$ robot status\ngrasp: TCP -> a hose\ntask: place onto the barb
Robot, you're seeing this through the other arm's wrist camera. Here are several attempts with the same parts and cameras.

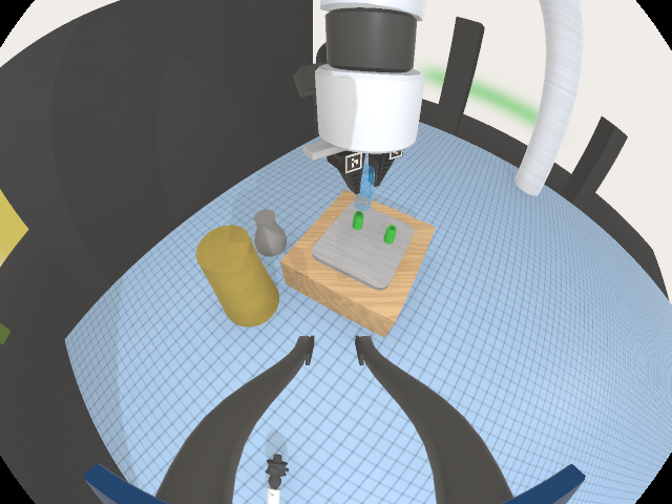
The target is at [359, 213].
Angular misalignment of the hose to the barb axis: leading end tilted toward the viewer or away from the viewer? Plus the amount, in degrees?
1.1° toward
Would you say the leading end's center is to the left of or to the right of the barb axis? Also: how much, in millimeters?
2.6 mm right
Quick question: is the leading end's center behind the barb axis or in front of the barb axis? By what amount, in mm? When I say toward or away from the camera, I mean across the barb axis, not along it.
0.8 mm behind
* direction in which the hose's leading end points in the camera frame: [0.02, 0.64, 0.77]

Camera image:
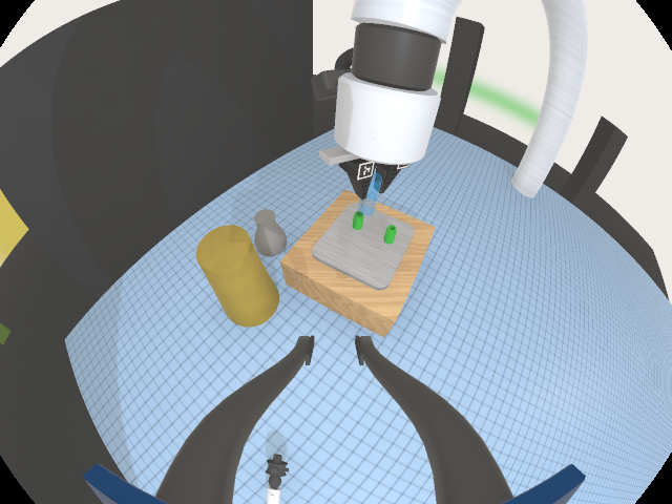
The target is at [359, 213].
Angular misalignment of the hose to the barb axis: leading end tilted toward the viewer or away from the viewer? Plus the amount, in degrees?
1.7° toward
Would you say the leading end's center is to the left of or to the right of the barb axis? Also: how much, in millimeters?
6.7 mm right
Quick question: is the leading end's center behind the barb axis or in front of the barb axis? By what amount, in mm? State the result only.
6.2 mm behind
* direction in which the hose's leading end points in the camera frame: [-0.07, 0.63, 0.77]

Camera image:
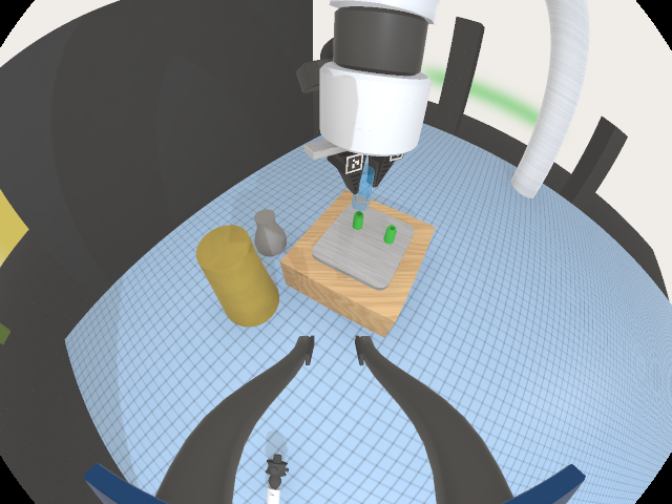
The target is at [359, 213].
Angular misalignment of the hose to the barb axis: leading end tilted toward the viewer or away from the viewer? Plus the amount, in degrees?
0.0°
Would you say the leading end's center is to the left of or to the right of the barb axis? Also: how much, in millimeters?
0.0 mm
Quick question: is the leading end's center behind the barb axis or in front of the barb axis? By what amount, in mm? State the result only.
0.0 mm
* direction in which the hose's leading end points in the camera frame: [-0.03, 0.61, 0.79]

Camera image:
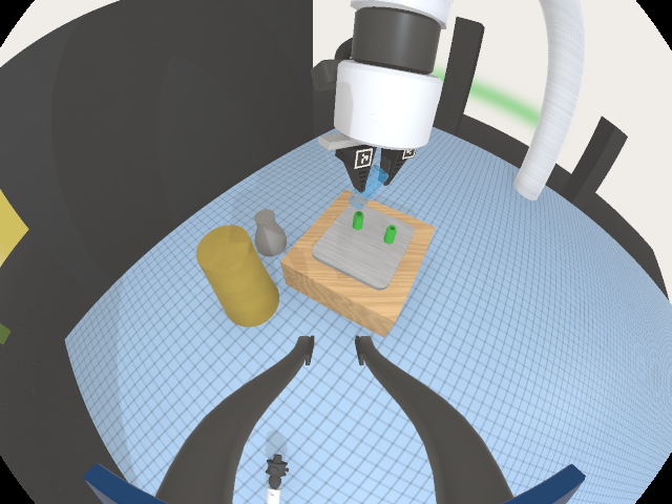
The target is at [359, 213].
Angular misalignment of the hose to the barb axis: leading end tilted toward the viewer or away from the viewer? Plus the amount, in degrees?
16.0° toward
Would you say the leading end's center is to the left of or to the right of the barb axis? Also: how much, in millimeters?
5.1 mm left
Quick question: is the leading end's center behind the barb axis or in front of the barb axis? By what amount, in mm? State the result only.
4.6 mm in front
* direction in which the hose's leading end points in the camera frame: [-0.53, 0.64, 0.55]

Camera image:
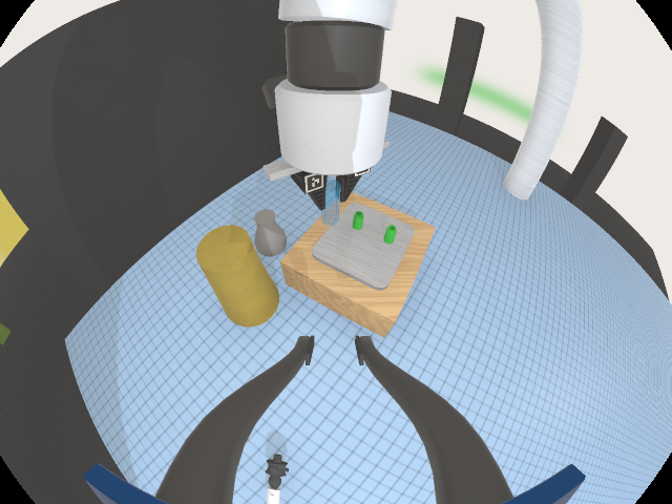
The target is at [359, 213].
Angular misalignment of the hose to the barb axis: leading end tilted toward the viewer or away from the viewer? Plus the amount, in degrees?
0.0°
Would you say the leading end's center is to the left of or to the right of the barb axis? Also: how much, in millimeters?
28.2 mm left
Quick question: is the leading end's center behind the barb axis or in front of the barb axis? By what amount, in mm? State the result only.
12.8 mm in front
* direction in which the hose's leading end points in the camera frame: [-0.03, 0.61, 0.79]

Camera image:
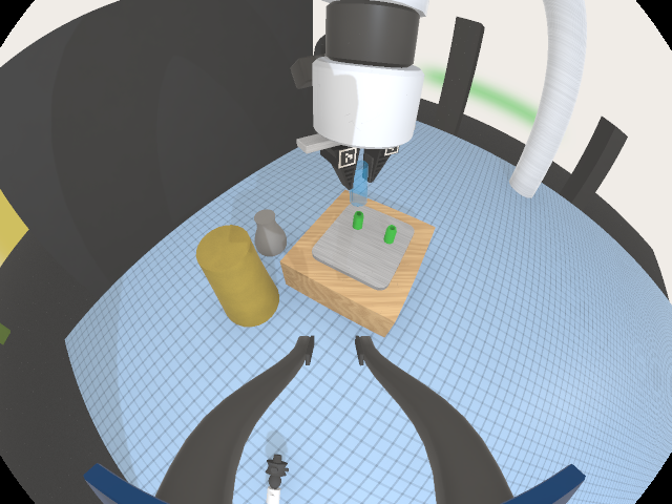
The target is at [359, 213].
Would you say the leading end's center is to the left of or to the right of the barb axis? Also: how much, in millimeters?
2.3 mm left
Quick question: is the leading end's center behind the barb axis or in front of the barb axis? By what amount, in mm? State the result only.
0.8 mm behind
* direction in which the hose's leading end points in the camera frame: [0.07, 0.62, 0.78]

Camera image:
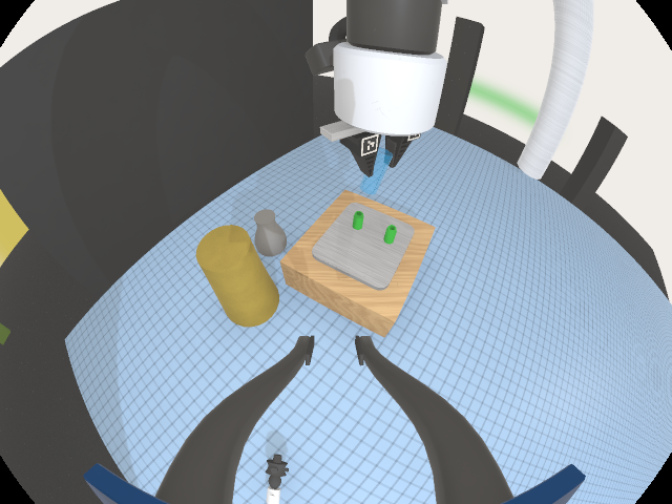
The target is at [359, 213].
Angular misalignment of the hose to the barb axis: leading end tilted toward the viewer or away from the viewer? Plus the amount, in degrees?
9.5° toward
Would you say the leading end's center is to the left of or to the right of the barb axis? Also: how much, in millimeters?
5.0 mm right
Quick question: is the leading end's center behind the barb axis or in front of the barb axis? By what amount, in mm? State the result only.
3.8 mm behind
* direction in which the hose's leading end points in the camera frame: [-0.27, 0.68, 0.68]

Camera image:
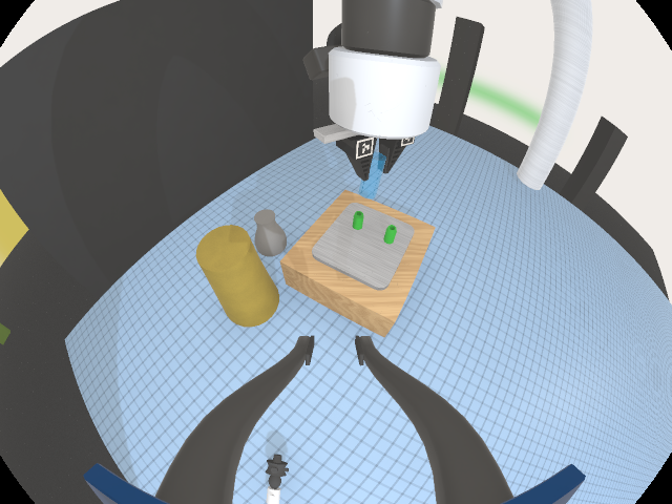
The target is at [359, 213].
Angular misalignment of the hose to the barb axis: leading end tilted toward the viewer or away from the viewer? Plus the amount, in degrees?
3.6° toward
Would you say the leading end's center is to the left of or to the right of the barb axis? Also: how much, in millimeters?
5.1 mm right
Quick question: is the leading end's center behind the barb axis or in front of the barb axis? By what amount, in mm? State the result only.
3.5 mm behind
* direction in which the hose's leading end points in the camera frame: [-0.12, 0.65, 0.75]
